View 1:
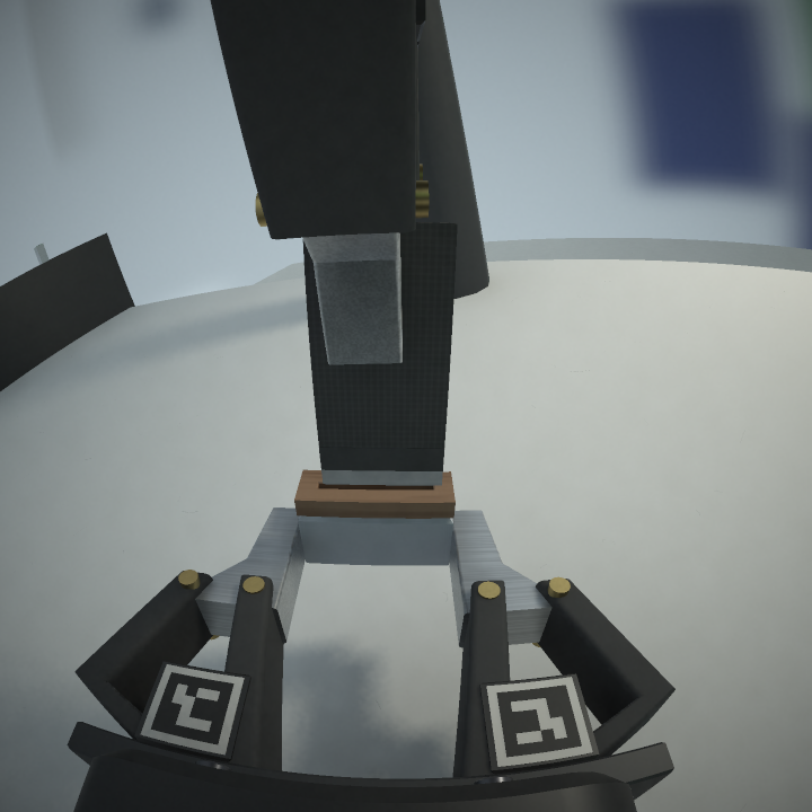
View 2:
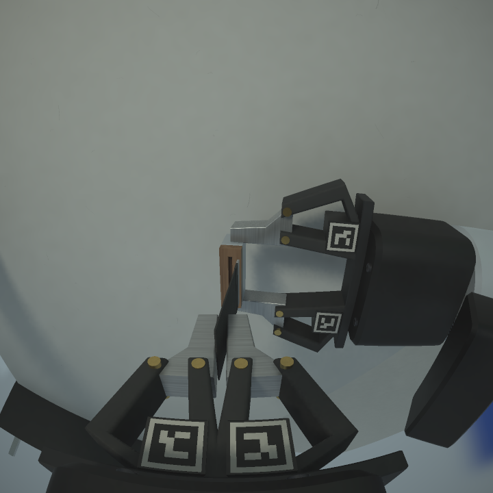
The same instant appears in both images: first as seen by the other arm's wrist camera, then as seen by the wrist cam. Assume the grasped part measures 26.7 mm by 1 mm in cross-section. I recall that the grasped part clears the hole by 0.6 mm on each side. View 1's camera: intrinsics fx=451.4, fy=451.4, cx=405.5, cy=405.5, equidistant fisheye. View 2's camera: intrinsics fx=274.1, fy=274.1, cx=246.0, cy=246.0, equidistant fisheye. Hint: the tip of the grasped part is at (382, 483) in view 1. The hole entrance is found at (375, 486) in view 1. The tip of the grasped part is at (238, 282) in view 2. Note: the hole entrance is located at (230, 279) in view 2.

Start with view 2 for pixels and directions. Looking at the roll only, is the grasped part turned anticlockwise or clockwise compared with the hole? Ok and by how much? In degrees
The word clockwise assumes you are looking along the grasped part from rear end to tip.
0 degrees
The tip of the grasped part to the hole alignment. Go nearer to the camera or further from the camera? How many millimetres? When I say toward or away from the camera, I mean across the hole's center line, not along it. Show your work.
View 2: tip at (238, 282), hole at (230, 279)
View 1: tip at (382, 483), hole at (375, 486)
Let g be the gap along the axis, d the offset away from view 2's camera, and s the offset to the right in view 2
s ≈ 4.3 mm
In view 2 it looks -0.3 mm out along the axis: 0.52 g + 0.85 d - 0.02 s = -0.3
In view 1 it looks 0.5 mm out along the axis: 0.77 g + 0.21 d - 0.6 s = 0.5
Solving: g = 4.9 mm, d = -3.2 mm
So: 3.2 mm further
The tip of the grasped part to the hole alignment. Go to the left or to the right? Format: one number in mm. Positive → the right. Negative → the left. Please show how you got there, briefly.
Tip at (238, 282), hole at (230, 279)
Gap along the axis ≈ 4.9 mm
Pushed straight in, it lands at (239, 277)
Its miss has a component of 7.9 px to the right
Scale that way ≈ 1.82 px/mm
Offset = 7.9 / 1.82 = 4.3 mm
So: -4.3
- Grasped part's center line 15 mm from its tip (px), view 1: (381, 426)
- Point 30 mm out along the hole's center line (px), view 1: (372, 371)
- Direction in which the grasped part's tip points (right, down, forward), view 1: [-0.01, 0.87, 0.49]
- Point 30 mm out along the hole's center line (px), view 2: (219, 311)
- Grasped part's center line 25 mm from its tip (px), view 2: (230, 309)
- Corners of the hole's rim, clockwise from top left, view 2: (228, 257), (232, 257), (232, 300), (229, 300)
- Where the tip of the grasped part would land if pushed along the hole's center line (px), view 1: (382, 500)
